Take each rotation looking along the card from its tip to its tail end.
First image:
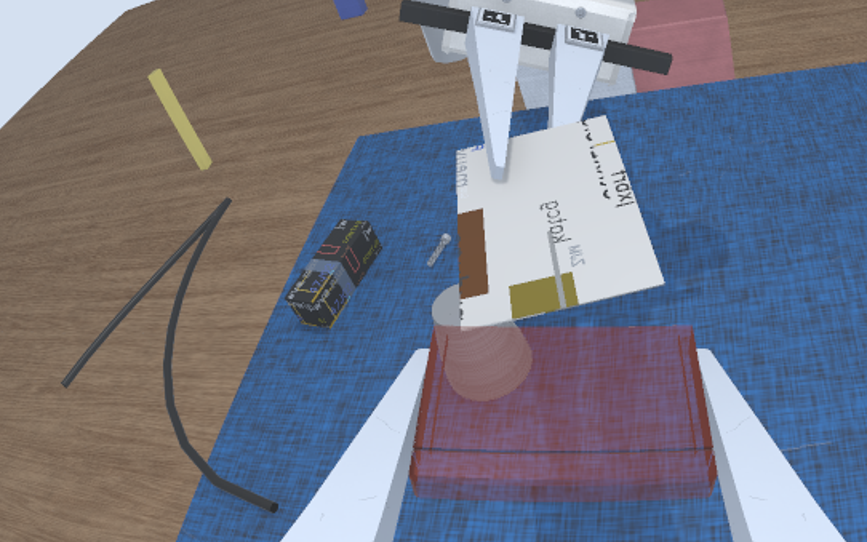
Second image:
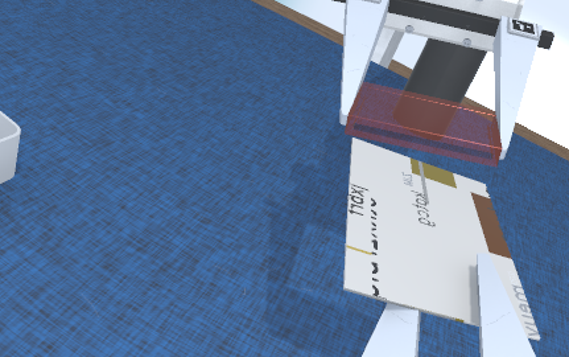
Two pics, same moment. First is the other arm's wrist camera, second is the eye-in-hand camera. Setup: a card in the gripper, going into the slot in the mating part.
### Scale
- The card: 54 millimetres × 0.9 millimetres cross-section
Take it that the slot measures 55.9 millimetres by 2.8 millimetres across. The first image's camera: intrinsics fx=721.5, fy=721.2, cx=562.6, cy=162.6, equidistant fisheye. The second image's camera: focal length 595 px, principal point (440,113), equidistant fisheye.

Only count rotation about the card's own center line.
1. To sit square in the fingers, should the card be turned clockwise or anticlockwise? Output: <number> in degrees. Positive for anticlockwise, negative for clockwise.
-24

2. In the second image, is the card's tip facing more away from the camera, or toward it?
Away

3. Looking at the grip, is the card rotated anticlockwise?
Yes
